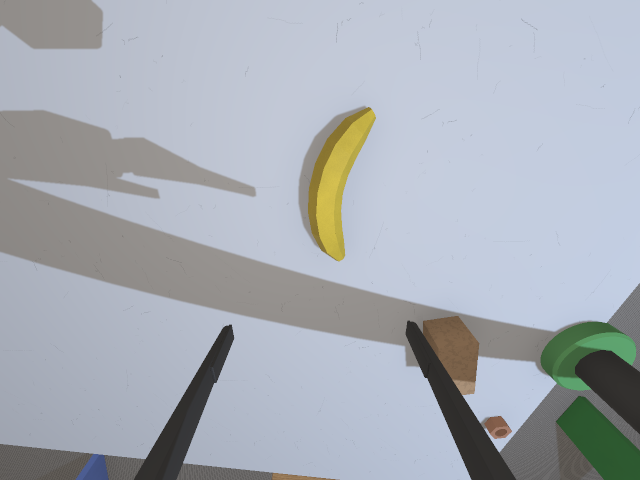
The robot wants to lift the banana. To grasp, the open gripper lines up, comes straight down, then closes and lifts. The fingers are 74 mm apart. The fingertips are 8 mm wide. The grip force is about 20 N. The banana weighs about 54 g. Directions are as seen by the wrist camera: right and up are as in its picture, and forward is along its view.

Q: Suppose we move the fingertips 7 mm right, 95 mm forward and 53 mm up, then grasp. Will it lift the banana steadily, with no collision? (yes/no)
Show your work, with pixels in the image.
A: Open fingertips: (282, 222) and (374, 220)
Their height above the table: 33 mm
Way in: clear.
Between the pads: nothing. They close 8 mm short of it.
Answer: no
